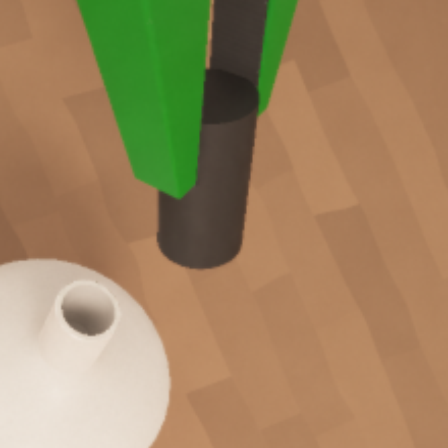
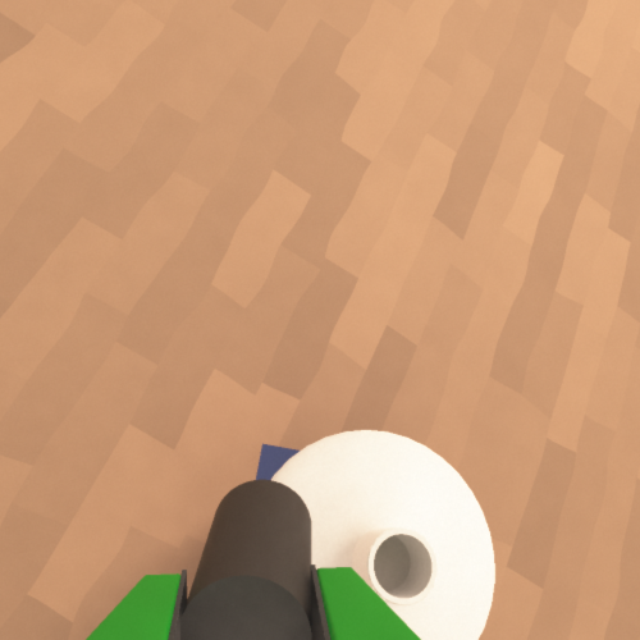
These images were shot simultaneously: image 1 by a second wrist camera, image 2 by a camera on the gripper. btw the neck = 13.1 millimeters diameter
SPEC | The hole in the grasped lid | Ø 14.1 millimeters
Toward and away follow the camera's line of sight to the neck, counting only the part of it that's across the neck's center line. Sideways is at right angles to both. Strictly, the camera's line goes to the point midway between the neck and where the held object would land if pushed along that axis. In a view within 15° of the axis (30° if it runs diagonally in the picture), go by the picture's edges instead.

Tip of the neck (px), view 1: (88, 310)
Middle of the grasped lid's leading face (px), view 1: (199, 241)
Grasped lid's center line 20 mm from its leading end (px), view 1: (205, 153)
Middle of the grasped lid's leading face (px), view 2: (262, 526)
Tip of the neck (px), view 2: (402, 565)
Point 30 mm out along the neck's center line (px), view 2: (448, 575)
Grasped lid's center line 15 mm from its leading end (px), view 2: (255, 572)
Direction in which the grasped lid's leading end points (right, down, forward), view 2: [0.00, -0.09, 1.00]
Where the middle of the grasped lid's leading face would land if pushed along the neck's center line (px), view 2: (262, 526)
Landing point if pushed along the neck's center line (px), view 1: (189, 254)
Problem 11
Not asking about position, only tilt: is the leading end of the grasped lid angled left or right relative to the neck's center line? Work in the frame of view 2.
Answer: Right
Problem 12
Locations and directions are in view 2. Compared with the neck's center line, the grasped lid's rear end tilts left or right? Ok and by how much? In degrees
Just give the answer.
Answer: 4 degrees left
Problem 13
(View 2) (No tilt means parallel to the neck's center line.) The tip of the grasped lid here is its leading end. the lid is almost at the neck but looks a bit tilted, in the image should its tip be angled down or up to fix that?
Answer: its tip should be angled down.
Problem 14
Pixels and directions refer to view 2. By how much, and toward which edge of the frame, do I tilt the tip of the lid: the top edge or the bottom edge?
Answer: 26° toward the bottom edge
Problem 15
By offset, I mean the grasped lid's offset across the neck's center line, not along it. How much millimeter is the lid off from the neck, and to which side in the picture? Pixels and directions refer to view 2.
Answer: 26 mm to the left
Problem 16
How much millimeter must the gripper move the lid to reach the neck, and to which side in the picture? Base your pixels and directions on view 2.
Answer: 26 mm to the right
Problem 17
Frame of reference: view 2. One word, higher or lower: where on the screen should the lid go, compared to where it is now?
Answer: lower
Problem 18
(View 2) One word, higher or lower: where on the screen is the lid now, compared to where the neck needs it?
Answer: higher
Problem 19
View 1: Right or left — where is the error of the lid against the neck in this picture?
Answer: Right
